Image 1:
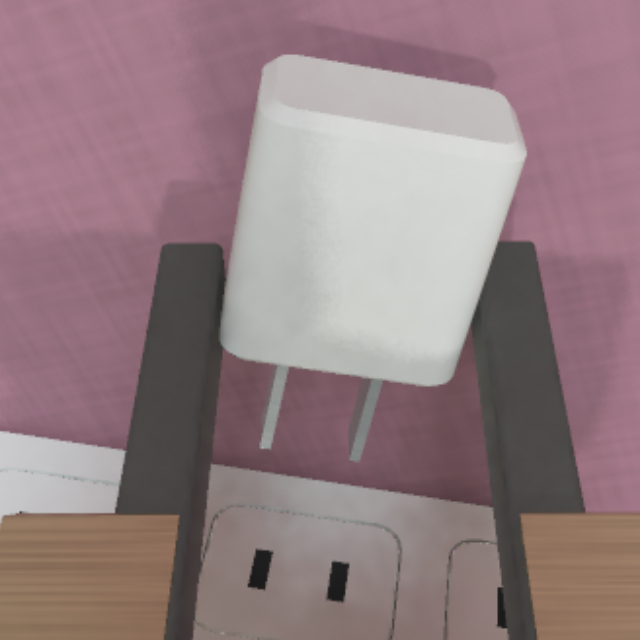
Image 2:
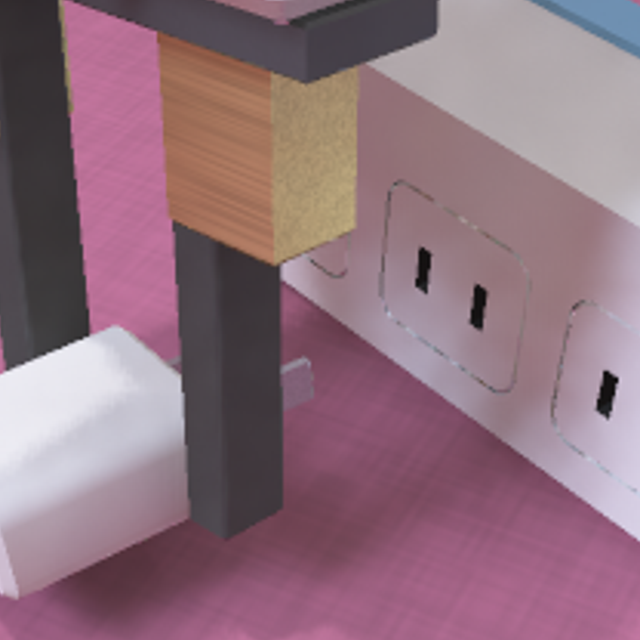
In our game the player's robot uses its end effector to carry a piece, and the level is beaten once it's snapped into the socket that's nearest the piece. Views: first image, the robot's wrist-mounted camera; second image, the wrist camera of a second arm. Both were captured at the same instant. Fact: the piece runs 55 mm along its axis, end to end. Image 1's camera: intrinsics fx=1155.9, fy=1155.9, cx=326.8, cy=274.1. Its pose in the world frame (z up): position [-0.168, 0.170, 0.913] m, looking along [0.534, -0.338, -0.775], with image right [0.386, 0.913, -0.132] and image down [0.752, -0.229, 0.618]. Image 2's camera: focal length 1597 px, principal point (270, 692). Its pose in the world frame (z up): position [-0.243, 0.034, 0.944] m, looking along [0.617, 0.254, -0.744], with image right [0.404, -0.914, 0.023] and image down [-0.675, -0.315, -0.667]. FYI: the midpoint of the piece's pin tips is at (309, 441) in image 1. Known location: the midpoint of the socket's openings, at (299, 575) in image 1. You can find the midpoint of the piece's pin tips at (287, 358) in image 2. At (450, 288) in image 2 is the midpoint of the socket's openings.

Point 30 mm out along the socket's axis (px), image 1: (311, 449)
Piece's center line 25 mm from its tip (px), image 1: (344, 302)
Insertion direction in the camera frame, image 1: [-0.08, 0.77, 0.63]
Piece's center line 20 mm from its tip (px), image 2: (170, 410)
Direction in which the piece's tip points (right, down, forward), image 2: [0.84, -0.44, 0.32]
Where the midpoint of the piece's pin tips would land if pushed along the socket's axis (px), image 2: (453, 279)
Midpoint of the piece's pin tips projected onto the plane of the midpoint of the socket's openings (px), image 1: (295, 584)

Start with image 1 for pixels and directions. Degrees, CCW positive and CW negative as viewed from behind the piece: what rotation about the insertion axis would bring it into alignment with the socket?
-7°

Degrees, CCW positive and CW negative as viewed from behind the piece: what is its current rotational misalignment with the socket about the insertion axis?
7°

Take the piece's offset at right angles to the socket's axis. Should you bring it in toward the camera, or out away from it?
Out away from it

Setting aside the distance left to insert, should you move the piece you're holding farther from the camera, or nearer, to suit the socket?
Farther

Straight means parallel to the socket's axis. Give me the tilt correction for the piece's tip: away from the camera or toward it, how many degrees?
Away from the camera, 4°

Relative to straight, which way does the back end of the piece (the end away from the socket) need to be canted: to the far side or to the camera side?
Camera side
